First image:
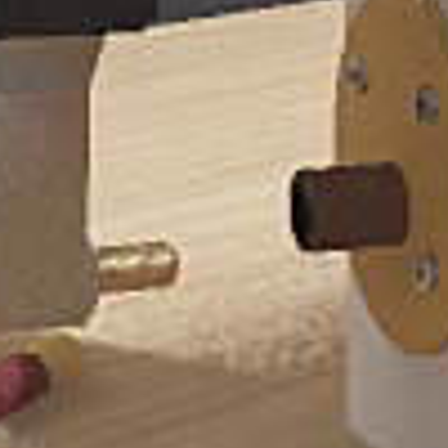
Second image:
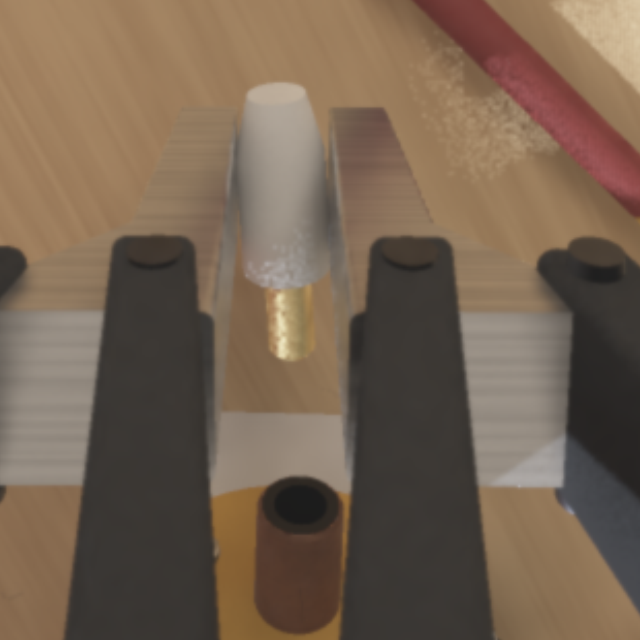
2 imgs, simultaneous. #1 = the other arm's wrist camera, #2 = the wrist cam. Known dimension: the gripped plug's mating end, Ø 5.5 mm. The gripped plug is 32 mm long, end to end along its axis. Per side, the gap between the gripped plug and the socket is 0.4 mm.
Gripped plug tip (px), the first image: (173, 263)
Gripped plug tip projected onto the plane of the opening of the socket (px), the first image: (305, 251)
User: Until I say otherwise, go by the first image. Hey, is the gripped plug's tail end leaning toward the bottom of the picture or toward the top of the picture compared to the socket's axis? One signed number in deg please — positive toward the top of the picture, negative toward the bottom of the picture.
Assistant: -1
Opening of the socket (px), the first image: (300, 211)
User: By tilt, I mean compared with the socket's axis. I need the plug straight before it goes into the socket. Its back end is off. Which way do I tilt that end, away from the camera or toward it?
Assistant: Away from the camera.
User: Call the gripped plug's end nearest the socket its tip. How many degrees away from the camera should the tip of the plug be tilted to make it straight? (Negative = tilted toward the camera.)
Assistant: -5°
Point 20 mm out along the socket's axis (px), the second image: (306, 345)
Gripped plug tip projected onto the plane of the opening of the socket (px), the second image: (288, 476)
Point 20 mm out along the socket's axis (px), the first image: (138, 226)
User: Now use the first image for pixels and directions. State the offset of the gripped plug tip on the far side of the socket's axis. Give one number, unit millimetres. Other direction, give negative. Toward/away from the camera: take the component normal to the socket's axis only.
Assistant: -0.3
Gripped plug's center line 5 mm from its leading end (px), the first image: (133, 267)
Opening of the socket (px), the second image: (300, 504)
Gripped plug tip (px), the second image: (292, 350)
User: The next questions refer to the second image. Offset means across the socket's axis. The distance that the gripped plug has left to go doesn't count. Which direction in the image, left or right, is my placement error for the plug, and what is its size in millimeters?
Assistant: Left, 1.6 mm
